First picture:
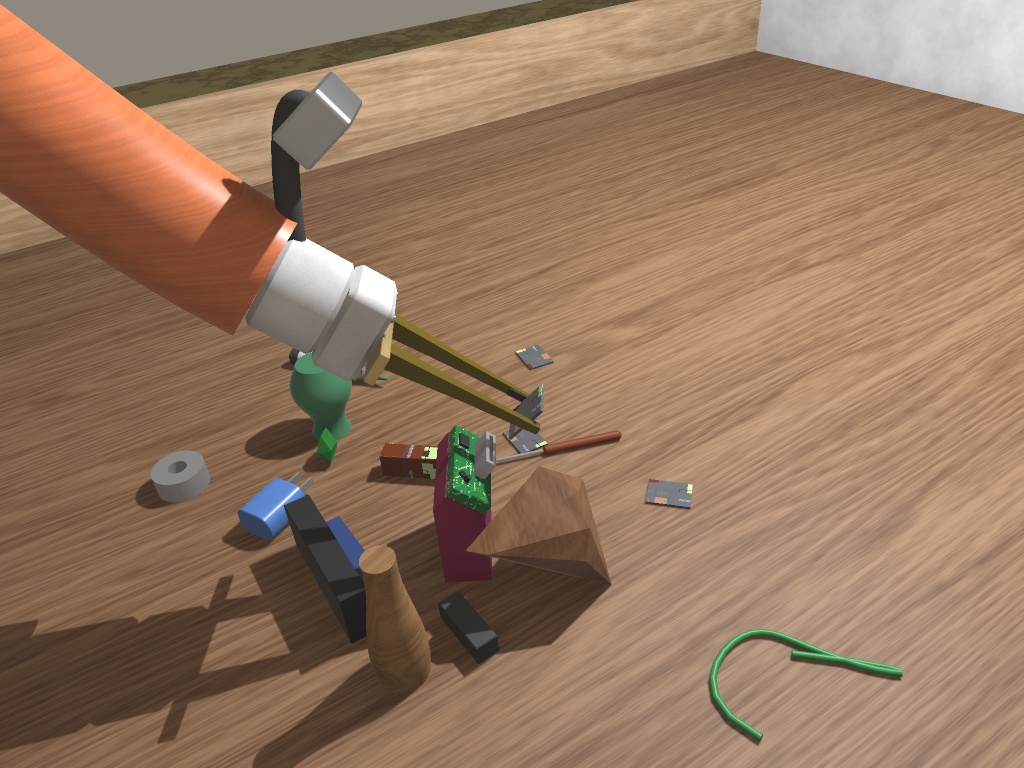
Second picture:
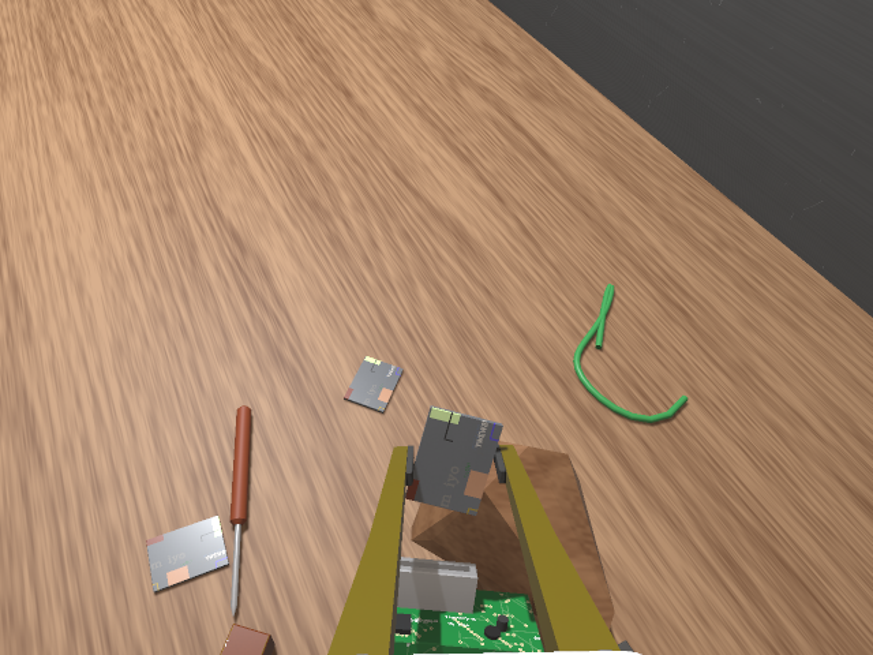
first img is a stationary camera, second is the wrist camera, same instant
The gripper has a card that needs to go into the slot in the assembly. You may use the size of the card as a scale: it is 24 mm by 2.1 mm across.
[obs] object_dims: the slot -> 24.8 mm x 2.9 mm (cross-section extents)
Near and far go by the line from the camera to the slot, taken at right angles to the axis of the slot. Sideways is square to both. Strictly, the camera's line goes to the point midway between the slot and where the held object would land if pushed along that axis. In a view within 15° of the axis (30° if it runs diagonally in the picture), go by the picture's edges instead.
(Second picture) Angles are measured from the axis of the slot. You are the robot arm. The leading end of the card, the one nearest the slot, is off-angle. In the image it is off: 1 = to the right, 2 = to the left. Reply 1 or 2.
2

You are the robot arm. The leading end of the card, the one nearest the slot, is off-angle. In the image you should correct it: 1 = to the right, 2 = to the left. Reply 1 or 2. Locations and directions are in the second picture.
1

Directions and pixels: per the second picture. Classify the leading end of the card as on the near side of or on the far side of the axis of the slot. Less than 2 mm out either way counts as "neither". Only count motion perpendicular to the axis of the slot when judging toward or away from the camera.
neither

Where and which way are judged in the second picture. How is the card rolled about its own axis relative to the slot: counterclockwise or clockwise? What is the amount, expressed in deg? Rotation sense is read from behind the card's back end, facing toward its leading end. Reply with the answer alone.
1 degree clockwise

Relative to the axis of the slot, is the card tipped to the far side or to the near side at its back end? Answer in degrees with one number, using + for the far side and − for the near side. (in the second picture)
3

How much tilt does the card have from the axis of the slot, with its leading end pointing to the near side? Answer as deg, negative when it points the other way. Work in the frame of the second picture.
3
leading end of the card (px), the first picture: (510, 425)
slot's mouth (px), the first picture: (491, 447)
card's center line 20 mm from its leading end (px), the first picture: (530, 408)
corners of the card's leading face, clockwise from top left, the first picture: (511, 411), (513, 413), (510, 440), (508, 438)
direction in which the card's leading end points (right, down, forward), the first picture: [-0.60, 0.56, 0.57]
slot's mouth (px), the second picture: (433, 565)
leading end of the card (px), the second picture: (440, 506)
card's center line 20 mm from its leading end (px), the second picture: (456, 450)
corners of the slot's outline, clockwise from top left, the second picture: (396, 560), (469, 566), (470, 571), (396, 565)
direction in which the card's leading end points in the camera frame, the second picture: [-0.26, 0.95, 0.15]
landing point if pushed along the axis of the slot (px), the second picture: (432, 565)
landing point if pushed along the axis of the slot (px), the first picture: (491, 447)

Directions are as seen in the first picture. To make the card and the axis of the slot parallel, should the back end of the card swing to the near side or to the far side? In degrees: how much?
6 degrees to the far side
